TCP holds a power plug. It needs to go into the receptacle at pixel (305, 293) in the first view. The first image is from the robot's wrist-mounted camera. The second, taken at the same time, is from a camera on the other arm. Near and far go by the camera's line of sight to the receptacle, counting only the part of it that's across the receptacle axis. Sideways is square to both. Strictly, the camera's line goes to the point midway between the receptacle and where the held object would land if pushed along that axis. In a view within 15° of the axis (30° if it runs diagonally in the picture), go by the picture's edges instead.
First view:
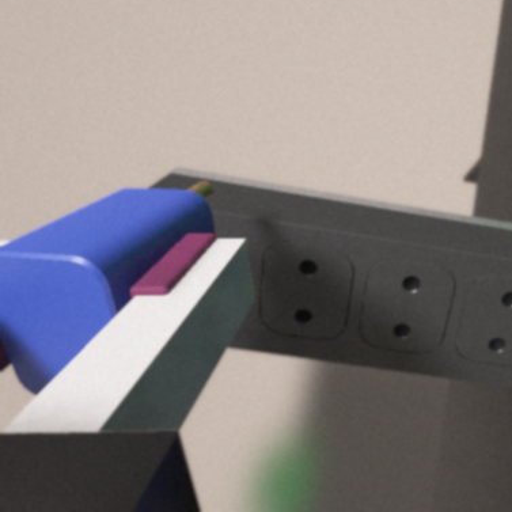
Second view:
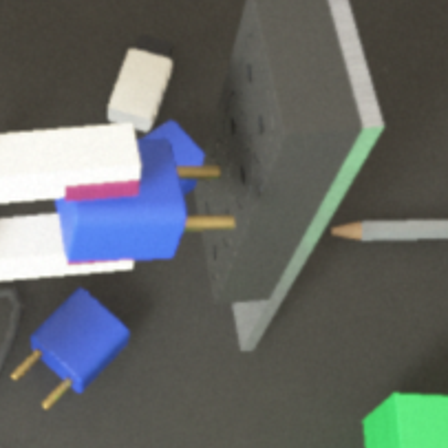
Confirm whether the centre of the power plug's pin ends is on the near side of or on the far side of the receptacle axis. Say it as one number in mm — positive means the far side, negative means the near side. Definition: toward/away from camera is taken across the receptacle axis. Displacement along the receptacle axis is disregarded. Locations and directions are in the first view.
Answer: -16
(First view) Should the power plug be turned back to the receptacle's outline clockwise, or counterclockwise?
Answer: clockwise
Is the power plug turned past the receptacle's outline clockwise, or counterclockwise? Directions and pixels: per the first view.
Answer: counterclockwise
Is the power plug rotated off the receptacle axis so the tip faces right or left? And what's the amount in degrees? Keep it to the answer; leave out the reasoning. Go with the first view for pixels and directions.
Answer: Right, 7°
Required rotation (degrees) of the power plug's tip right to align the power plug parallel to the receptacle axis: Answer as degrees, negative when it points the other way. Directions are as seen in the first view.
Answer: -7
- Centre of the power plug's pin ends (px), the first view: [213, 220]
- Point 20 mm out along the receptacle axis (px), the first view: [289, 333]
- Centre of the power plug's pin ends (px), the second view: [226, 196]
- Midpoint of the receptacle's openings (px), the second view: [237, 150]
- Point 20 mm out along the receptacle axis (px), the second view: [178, 155]
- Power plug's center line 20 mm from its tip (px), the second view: [161, 198]
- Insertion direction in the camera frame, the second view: [1.00, -0.09, 0.02]
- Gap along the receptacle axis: 13 mm
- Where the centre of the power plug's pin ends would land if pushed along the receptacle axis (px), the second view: [267, 192]
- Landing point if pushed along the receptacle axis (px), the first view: [230, 202]
